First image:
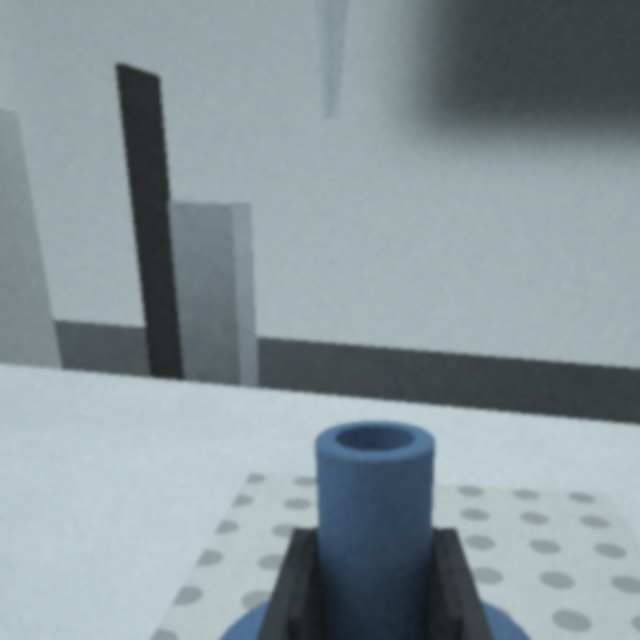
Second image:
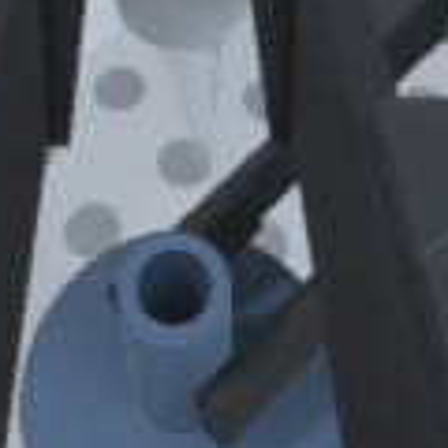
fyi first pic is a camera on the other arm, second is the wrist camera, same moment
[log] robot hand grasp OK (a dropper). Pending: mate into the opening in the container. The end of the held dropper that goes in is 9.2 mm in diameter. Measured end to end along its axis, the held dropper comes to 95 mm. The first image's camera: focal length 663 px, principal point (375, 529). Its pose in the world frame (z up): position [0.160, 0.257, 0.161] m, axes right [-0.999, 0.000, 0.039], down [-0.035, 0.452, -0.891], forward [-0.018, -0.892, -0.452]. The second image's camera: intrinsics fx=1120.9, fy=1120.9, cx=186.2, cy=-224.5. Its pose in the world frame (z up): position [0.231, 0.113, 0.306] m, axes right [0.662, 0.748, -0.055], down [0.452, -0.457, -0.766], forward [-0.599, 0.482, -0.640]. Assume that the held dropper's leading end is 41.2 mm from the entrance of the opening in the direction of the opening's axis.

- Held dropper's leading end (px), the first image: (330, 116)
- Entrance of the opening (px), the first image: (375, 437)
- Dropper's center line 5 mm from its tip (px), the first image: (329, 66)
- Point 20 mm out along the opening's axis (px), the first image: (375, 299)
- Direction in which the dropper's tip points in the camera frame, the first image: [-0.03, 0.91, 0.41]
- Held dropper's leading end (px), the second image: (205, 164)
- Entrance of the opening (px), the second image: (173, 286)
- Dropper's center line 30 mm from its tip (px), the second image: (188, 34)
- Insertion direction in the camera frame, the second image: [0.03, 0.75, 0.67]
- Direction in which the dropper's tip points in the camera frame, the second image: [0.08, 0.74, 0.67]
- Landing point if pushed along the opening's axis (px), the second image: (211, 298)
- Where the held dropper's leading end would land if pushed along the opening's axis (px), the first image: (338, 444)
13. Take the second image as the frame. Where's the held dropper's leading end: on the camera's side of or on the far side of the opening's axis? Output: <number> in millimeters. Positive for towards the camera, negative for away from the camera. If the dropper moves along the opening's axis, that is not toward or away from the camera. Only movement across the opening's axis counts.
2.3
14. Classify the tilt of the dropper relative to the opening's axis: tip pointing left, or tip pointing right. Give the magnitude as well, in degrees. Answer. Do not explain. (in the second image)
Right, 2.5°
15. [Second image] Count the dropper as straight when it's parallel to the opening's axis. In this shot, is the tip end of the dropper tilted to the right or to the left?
It's tilted to the right.
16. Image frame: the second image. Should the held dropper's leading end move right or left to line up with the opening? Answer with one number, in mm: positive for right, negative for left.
-5.8
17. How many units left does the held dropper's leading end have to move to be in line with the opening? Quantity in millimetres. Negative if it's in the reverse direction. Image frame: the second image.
5.8
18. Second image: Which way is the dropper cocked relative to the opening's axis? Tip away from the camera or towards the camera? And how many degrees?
Away, 0.1°
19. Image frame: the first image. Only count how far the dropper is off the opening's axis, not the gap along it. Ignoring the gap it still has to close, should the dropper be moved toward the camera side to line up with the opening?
No
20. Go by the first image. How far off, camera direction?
3.0 mm too close to the camera.
